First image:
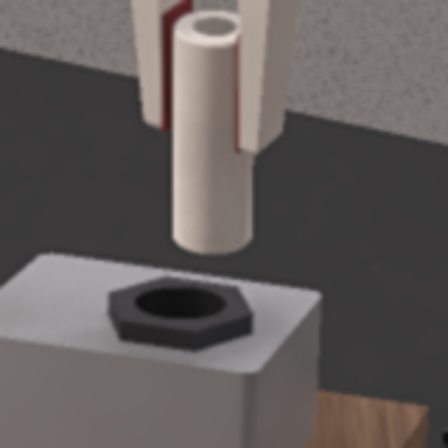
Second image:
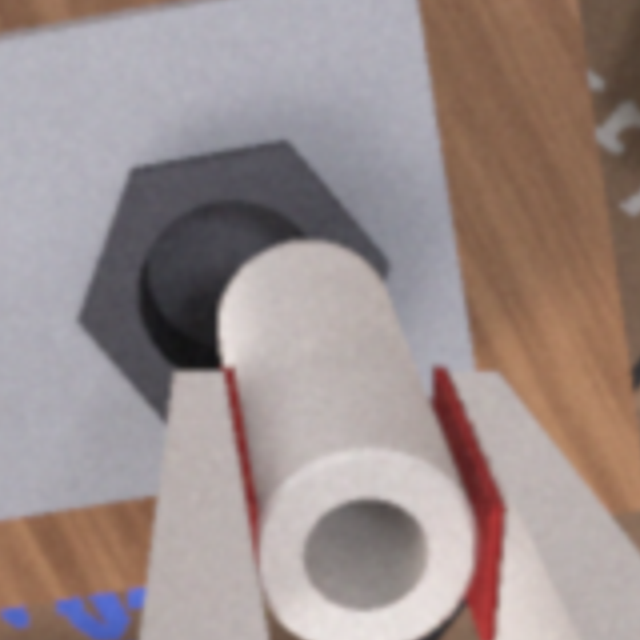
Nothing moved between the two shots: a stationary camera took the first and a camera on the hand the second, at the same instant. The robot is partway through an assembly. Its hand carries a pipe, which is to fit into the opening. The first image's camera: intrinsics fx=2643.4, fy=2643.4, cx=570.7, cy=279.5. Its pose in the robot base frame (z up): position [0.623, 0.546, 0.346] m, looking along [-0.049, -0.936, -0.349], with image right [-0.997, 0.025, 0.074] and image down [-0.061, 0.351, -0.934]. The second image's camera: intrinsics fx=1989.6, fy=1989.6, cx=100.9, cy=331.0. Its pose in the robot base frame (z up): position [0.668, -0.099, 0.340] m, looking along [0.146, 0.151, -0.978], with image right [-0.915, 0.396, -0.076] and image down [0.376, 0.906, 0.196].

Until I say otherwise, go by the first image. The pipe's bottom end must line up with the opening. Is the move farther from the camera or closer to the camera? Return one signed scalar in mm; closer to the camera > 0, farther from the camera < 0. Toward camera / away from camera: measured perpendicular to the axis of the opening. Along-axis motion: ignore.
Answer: -3.6
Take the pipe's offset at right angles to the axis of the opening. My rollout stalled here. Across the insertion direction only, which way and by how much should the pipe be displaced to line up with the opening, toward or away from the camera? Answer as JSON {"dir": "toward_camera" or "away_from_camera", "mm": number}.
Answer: {"dir": "away_from_camera", "mm": 3.6}
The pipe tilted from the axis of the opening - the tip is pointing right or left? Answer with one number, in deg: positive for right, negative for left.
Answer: 1
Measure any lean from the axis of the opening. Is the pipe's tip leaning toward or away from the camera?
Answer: It's leaning away from the camera.
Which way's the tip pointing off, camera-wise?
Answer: Away from the camera.
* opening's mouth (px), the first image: (180, 302)
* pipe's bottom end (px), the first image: (212, 234)
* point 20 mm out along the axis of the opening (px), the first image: (182, 226)
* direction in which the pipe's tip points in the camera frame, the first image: [-0.08, 0.86, 0.50]
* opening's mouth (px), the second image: (232, 294)
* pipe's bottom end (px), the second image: (305, 323)
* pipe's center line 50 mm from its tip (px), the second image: (358, 526)
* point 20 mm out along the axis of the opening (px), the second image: (230, 327)
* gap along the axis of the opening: 19.3 mm
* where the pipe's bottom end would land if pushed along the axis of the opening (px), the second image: (301, 291)
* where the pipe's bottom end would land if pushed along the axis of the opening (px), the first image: (210, 308)
